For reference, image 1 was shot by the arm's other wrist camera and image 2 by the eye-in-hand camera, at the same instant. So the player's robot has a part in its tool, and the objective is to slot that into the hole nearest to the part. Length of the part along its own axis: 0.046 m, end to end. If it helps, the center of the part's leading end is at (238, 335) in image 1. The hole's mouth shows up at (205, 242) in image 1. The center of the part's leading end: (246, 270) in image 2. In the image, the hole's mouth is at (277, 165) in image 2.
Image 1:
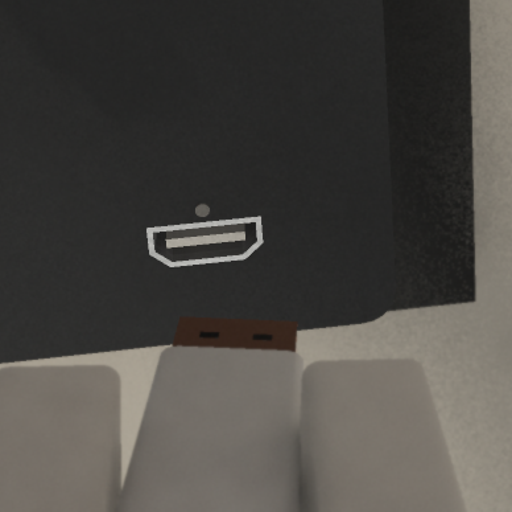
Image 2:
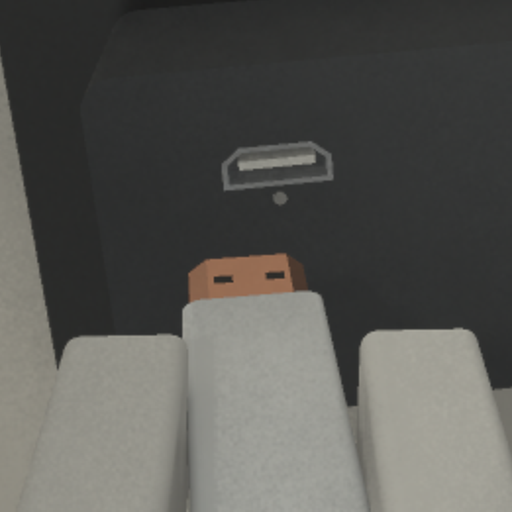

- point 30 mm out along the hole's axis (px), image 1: (205, 375)
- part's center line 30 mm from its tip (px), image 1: (212, 499)
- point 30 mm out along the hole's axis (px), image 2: (278, 281)
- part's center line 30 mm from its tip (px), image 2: (271, 462)
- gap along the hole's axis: 24.9 mm
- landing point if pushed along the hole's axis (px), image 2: (250, 176)
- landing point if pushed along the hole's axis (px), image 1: (233, 231)

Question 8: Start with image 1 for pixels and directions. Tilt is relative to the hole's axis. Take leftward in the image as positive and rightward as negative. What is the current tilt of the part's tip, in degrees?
-6°

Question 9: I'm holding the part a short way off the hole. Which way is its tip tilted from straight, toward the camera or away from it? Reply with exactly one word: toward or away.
away

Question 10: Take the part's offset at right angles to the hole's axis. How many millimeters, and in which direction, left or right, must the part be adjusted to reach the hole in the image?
4.0 mm, left

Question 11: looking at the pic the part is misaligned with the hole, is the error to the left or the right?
to the right

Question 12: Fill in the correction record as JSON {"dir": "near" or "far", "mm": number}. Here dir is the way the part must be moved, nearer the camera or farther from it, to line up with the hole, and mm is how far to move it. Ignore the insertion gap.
{"dir": "far", "mm": 1.6}

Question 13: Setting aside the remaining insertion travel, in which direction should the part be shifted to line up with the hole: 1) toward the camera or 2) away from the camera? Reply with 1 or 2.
2

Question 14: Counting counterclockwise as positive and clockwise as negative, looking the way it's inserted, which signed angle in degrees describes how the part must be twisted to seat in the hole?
6°

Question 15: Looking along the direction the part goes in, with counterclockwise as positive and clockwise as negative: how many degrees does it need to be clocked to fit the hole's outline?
6°

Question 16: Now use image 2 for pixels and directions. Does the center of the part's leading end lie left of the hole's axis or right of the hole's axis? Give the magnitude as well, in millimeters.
left, 3.9 mm

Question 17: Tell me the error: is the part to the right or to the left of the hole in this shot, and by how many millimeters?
To the left, 3.9 millimeters

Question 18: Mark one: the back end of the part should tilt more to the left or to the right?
left

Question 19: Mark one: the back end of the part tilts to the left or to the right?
right
